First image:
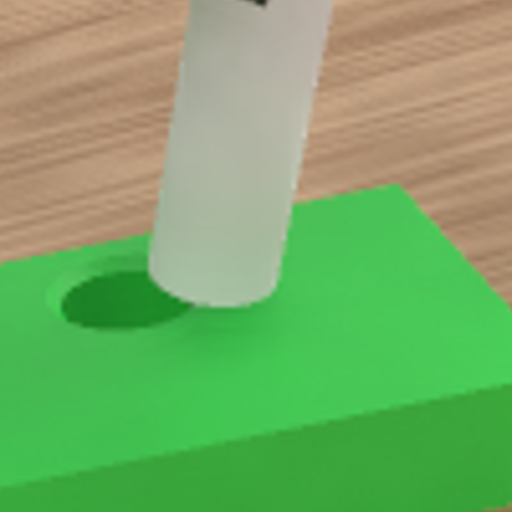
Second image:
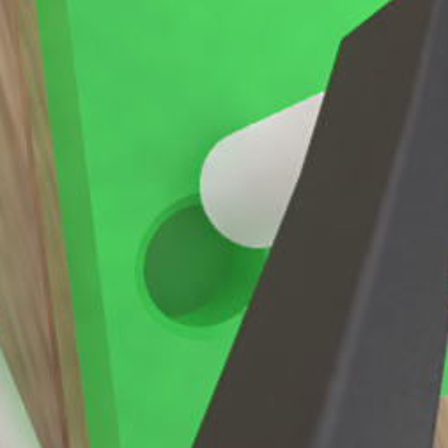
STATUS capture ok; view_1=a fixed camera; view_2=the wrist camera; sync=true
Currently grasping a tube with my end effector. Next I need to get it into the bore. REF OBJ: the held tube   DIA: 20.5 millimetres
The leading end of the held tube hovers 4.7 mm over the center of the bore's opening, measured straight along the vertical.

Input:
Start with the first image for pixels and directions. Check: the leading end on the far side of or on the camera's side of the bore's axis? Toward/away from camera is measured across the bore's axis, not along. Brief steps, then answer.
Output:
The first image: leading end at (212, 272), bore at (125, 291)
The second image: leading end at (256, 188), bore at (210, 265)
Let g be the gap along the axis, d the offset away from the first image's camera, and s the offset to the right in the first image
s ≈ 13.9 mm
In the first image it looks 1.9 mm out along the axis: 0.88 g + 0.48 d - 0.01 s = 1.9
In the second image it looks 4.5 mm out along the axis: 0.36 g - 0.93 d - 0.09 s = 4.5
Solving: g = 4.7 mm, d = -4.4 mm
=> camera's side
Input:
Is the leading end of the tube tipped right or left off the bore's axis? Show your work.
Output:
Leading end at (212, 272)
30 mm back along its center line: (243, 100)
If it were straight, that would be at (208, 96)
The difference has a component of 35.1 px right
At about 6.73 px/mm, that's 35.1 / 6.73 = 5.2 mm
Its rear end leans asin(5.2 / 30) = 10° that way, so its leading end points left
=> left
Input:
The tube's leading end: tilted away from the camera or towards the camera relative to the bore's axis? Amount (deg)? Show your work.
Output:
If it were straight, the tube would be seen about 62° from end-on
It's seen about 60° from end-on
Its rear end leans 62 - 60 = 2° towards the camera, so its leading end points away from the camera
=> 2° away
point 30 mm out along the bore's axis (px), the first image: (117, 120)
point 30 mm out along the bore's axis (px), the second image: (284, 278)
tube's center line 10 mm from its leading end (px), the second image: (284, 178)
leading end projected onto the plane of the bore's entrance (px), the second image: (246, 188)
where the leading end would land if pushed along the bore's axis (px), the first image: (212, 298)
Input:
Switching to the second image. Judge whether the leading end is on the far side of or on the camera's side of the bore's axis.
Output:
far side
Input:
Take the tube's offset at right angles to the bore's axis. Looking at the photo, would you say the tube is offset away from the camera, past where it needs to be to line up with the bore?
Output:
Yes
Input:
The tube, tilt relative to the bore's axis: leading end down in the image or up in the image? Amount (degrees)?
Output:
10° down
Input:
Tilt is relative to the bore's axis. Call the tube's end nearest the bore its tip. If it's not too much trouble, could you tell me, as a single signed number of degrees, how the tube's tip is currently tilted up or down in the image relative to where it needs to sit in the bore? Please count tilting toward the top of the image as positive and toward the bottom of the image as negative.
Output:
-10°
